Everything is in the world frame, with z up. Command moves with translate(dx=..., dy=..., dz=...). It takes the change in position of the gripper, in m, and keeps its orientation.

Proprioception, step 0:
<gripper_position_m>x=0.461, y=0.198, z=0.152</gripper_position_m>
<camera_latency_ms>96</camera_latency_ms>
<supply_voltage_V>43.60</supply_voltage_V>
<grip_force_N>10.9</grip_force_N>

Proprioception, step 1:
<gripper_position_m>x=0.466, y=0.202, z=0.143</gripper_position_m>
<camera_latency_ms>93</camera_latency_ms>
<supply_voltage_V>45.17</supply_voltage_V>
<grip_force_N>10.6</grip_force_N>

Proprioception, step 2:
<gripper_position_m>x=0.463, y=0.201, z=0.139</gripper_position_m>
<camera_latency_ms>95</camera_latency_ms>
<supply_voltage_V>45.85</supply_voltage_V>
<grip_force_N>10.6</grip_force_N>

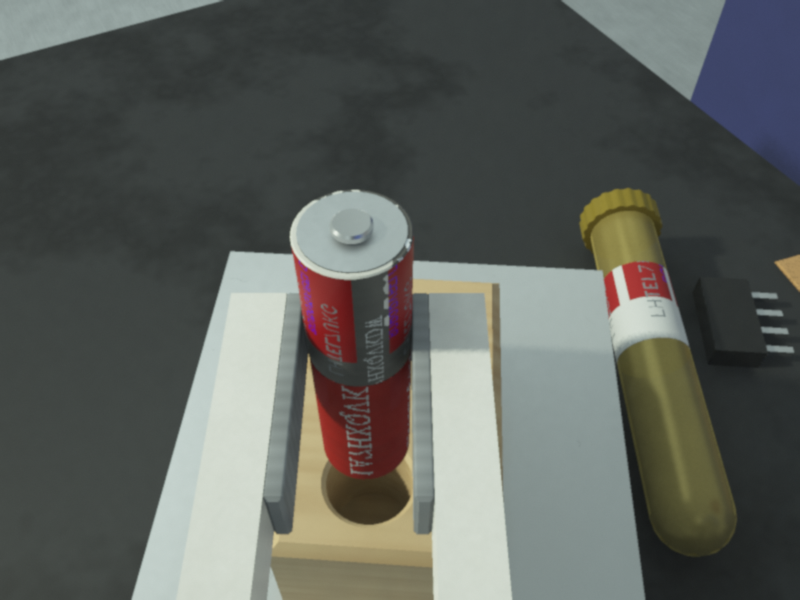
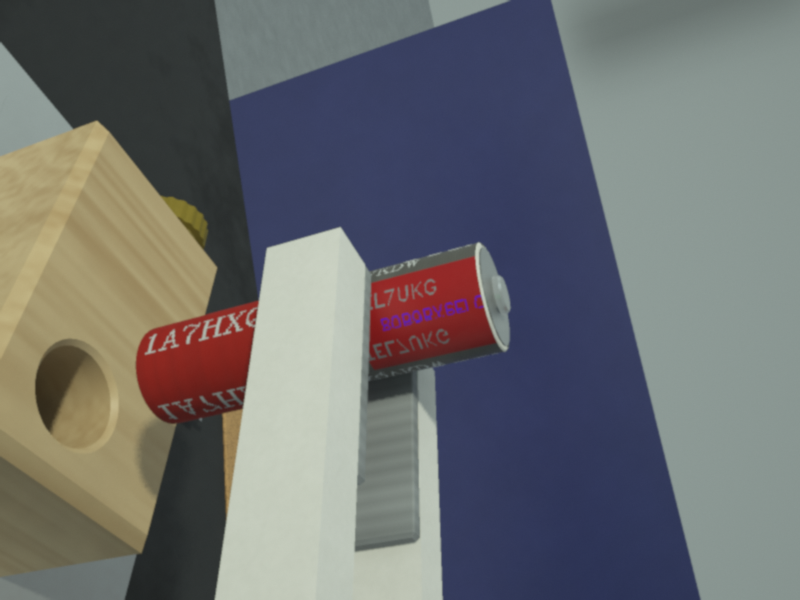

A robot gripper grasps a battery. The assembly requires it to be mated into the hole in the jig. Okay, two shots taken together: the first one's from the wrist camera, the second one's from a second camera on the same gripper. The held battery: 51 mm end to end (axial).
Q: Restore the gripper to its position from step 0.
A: translate(dx=-0.002, dy=-0.003, dz=0.013)
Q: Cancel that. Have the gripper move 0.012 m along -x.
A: translate(dx=-0.012, dy=0.000, dz=0.000)
